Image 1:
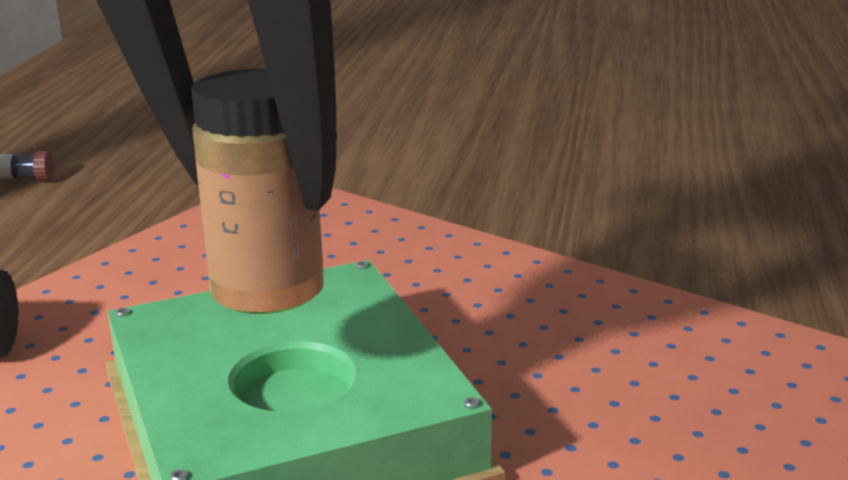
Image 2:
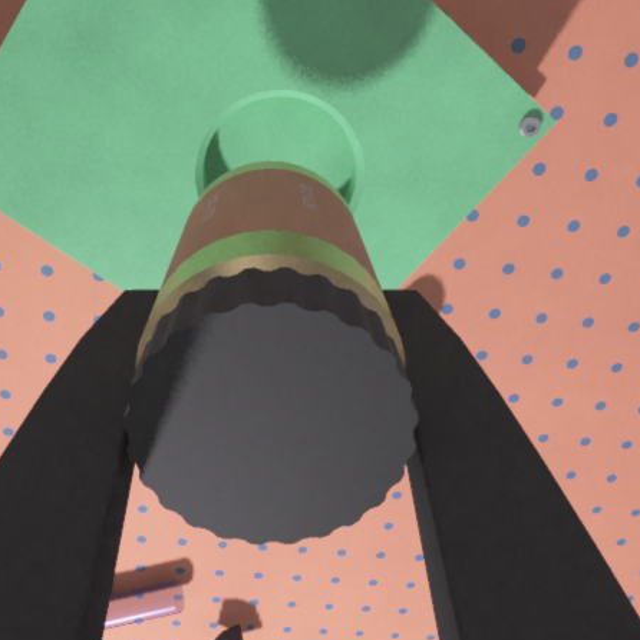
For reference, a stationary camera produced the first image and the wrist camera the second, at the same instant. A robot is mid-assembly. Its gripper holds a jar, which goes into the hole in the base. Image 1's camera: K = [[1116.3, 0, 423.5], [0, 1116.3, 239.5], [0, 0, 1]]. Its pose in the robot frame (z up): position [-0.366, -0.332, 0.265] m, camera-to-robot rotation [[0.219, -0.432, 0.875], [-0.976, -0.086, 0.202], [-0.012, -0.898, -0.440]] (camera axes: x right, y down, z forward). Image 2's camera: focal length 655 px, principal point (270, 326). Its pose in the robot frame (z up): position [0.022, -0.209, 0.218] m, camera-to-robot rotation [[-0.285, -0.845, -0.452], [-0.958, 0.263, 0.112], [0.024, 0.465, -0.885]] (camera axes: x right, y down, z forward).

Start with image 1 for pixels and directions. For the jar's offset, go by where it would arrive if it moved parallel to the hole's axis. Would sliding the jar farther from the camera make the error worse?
No
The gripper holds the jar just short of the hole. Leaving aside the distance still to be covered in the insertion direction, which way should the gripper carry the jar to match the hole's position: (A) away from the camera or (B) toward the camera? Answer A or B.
A
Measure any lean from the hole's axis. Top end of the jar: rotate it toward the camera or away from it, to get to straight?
Toward
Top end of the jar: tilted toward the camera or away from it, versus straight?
Away
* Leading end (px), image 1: (267, 290)
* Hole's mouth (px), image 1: (292, 374)
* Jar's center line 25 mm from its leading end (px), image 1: (262, 227)
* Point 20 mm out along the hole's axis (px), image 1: (288, 329)
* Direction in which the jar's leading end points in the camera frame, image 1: [0.02, 0.91, 0.41]
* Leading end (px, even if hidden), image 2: (270, 245)
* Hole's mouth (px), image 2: (280, 178)
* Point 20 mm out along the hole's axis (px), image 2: (282, 198)
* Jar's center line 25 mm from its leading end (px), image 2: (270, 285)
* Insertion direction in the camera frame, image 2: [-0.02, -0.47, 0.88]
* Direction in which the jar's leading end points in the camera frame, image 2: [0.00, -0.44, 0.90]
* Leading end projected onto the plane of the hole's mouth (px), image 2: (267, 198)
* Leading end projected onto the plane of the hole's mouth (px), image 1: (275, 379)
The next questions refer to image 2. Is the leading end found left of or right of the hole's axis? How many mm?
4.2 mm left
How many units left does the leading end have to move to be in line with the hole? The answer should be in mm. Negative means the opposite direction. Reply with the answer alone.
-4.2
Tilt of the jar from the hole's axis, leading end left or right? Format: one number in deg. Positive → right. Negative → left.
1
